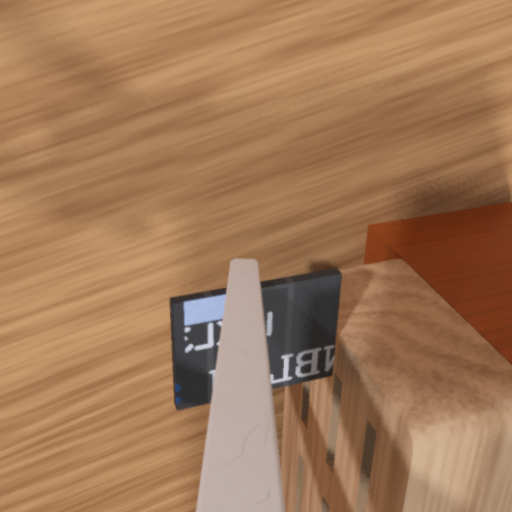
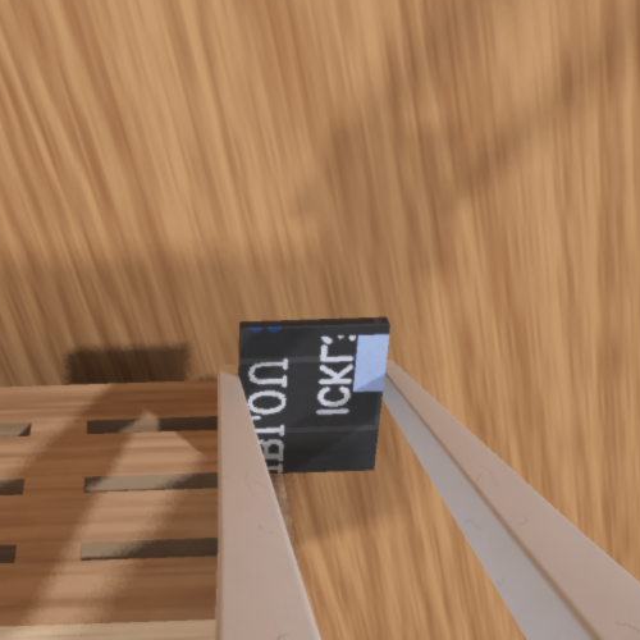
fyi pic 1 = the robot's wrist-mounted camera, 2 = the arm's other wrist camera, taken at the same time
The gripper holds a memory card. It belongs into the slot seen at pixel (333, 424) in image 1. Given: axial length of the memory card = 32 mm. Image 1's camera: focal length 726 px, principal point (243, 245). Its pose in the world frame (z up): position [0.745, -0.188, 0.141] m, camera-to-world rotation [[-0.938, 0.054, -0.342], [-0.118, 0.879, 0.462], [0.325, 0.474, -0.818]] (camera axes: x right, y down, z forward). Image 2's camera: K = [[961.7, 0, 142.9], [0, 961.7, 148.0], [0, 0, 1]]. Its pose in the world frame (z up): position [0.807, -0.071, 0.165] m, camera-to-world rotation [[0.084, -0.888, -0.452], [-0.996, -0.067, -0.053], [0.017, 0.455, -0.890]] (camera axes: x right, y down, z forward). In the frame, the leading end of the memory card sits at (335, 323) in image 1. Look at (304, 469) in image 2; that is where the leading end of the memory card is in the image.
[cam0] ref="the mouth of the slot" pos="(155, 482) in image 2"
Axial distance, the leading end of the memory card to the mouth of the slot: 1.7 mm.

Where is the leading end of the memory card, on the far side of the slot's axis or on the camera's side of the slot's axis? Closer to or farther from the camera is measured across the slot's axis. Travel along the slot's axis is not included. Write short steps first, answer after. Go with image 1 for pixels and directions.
Image 1: leading end at (335, 323), slot at (333, 424)
Image 2: leading end at (304, 469), slot at (155, 482)
Let g be the gap along the axis, d the offset away from image 1's camera, and s the offset downward in image 1
s ≈ -19.3 mm
In image 1 it looks -5.2 mm out along the axis: 0.93 g + 0.35 d + 0.02 s = -5.2
In image 2 it looks 26.3 mm across the axis (right is positive): -0.69 d - 0.72 s = 26.3
Solving: g = 1.6 mm, d = -18.0 mm
Answer: Camera's side
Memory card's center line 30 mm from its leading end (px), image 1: (183, 354)
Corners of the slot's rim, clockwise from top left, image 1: (334, 371), (342, 383), (333, 474), (325, 462)
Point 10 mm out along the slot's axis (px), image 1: (289, 435)
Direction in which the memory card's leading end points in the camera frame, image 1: [0.95, -0.15, 0.29]
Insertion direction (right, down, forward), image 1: [0.95, -0.15, 0.29]
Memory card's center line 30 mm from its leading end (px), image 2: (313, 332)
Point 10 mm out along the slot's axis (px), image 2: (154, 439)
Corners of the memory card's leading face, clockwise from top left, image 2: (236, 466), (371, 462), (374, 471), (237, 475)
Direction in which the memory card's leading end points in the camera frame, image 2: [0.03, 0.89, 0.46]
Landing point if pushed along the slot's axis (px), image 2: (304, 476)
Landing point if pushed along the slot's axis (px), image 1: (343, 322)
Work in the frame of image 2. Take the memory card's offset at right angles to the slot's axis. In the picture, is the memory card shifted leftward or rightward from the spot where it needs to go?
It's shifted rightward.
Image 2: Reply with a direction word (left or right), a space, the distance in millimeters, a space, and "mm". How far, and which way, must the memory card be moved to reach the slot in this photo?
left 26.1 mm
